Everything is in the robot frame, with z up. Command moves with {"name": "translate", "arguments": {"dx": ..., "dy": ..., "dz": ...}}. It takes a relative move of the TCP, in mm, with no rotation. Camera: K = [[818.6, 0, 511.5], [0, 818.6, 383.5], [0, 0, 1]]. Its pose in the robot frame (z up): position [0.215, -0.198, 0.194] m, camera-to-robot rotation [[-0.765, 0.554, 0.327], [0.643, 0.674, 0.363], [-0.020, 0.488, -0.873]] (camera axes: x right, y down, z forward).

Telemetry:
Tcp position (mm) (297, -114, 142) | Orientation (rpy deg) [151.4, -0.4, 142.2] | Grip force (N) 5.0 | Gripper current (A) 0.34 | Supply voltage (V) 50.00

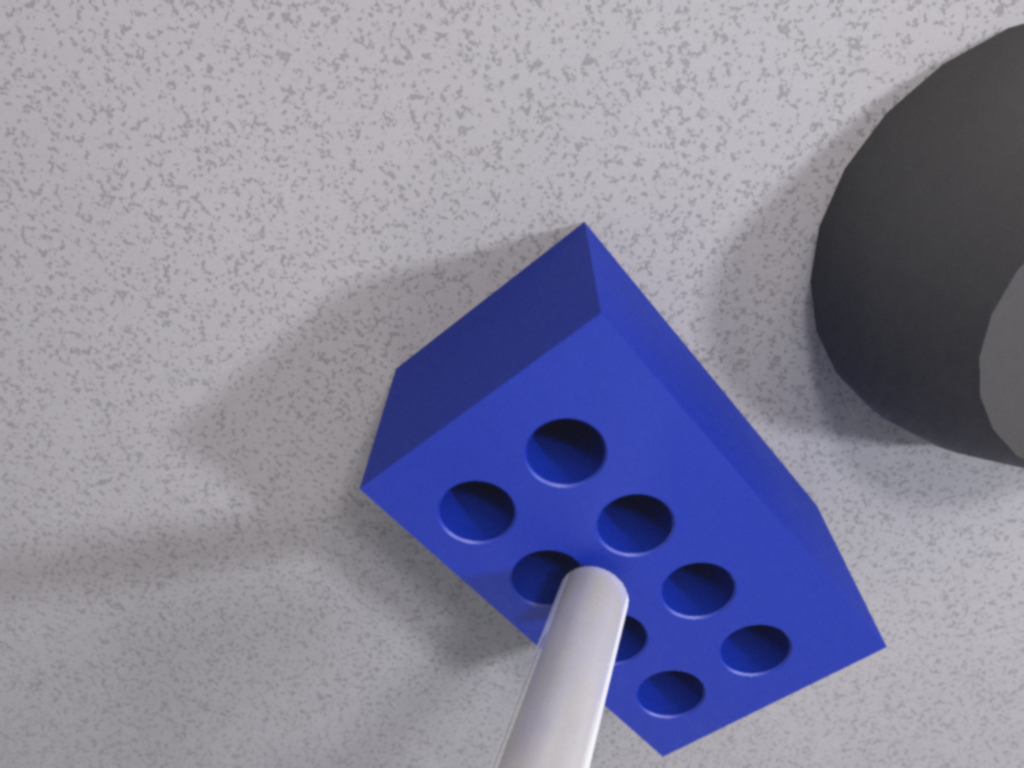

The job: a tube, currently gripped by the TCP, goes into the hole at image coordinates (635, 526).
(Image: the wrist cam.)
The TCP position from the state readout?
(297, -114, 142)
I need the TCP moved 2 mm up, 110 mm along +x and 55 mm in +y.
{"name": "translate", "arguments": {"dx": 110, "dy": 55, "dz": 2}}
